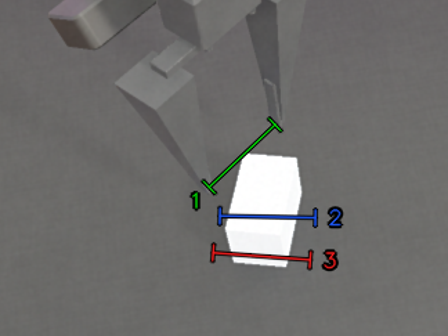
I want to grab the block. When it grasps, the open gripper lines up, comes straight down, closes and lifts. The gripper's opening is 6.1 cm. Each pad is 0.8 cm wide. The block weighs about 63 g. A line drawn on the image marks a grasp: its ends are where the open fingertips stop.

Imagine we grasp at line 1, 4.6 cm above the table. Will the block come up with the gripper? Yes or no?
No
